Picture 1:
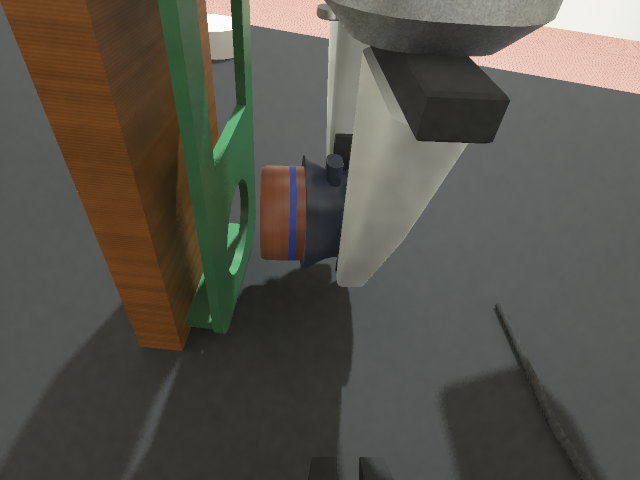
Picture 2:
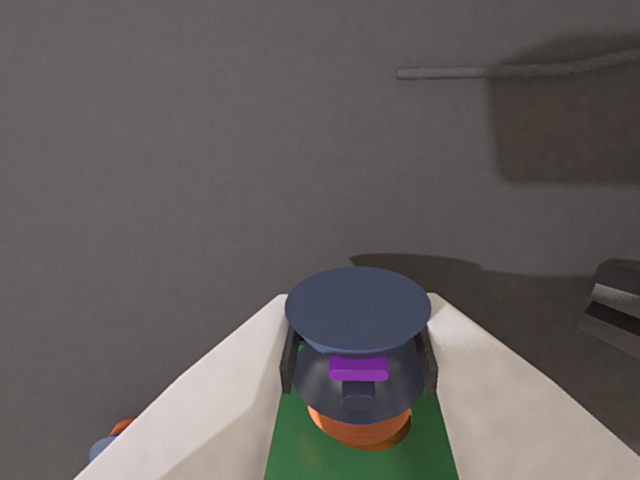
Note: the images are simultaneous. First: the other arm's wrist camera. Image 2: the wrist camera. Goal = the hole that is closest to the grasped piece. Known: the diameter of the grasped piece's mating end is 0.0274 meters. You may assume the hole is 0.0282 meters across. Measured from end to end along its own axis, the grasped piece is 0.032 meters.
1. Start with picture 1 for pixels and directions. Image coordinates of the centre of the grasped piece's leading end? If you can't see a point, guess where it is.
(261, 213)
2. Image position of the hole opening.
(238, 227)
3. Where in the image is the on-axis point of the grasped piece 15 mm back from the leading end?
(313, 214)
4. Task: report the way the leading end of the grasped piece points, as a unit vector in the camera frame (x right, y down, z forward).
[-1.00, -0.01, -0.09]
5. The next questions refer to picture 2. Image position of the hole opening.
(363, 405)
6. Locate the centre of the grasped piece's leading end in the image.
(358, 401)
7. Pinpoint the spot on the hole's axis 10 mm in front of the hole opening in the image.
(367, 379)
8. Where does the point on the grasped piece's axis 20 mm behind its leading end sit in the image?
(357, 341)
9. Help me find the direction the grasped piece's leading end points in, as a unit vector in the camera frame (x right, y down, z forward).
[0.06, 0.91, 0.41]
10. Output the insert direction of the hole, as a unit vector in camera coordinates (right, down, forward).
[-0.08, 0.90, 0.42]
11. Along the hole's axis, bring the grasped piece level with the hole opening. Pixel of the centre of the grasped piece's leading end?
(355, 418)
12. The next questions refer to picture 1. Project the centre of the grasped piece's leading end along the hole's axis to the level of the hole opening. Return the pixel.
(239, 210)
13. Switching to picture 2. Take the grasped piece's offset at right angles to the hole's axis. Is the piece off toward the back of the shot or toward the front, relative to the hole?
Toward the front
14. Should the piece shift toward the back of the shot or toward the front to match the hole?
Toward the back
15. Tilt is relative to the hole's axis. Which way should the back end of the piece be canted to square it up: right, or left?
It should be canted right.
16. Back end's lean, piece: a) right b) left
b
